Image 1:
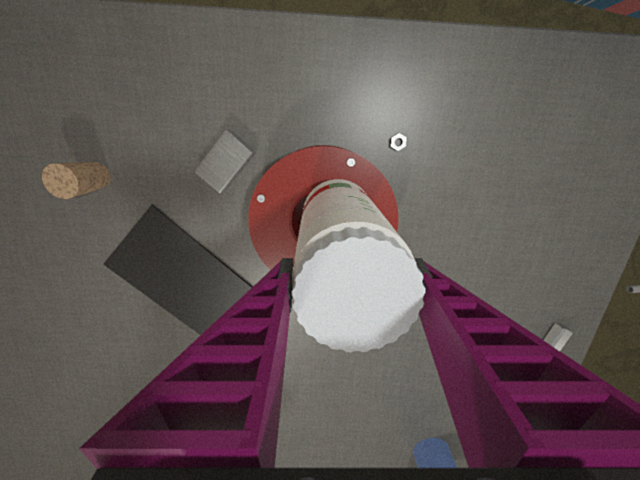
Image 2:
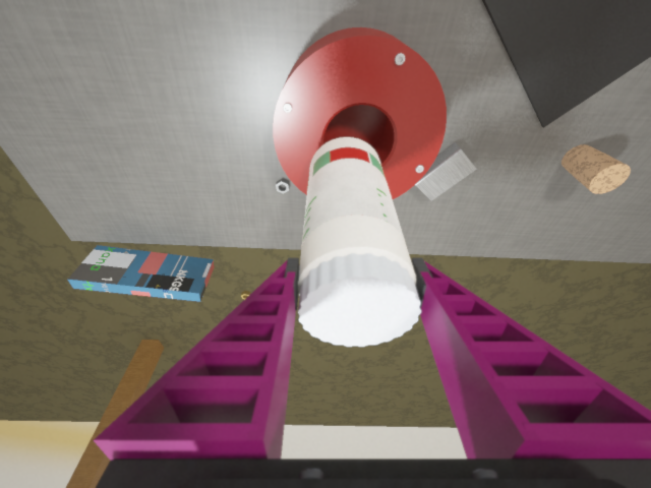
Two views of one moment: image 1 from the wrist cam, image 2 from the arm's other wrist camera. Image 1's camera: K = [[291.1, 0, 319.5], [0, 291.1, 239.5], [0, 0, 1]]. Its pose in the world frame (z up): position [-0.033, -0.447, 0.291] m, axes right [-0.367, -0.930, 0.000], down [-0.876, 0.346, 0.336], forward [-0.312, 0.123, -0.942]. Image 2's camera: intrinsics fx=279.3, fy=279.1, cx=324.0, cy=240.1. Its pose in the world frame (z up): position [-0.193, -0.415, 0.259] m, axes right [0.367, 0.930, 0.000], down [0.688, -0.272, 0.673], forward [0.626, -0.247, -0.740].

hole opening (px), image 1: (322, 222)
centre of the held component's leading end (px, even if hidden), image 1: (337, 212)
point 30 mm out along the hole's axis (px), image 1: (323, 233)
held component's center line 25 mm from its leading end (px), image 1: (339, 222)
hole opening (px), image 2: (358, 143)
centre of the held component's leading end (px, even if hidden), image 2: (344, 171)
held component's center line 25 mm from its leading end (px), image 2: (346, 188)
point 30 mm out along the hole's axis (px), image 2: (362, 161)
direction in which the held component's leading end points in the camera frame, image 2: [0.01, -0.66, 0.75]
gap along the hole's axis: 19.2 mm
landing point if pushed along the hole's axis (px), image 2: (343, 159)
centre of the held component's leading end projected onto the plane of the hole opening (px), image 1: (335, 207)
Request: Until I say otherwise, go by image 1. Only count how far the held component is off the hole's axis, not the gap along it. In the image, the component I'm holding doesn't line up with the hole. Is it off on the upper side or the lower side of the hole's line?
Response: upper
